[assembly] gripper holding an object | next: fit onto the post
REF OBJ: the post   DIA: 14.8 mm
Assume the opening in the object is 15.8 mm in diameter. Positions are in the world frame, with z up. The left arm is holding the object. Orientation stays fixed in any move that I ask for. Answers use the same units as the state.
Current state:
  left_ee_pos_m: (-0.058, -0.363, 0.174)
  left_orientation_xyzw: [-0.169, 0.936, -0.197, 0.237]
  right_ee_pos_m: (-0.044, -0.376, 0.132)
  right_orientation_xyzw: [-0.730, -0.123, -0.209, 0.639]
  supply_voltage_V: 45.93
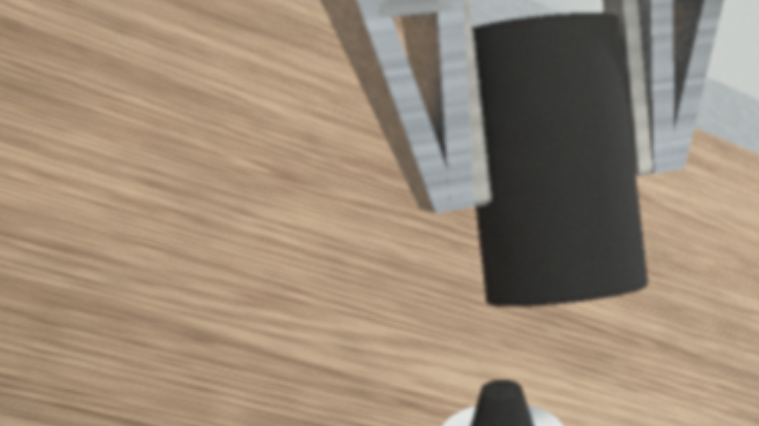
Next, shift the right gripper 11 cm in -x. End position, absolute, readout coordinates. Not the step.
(-0.154, -0.376, 0.132)

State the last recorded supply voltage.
45.93 V
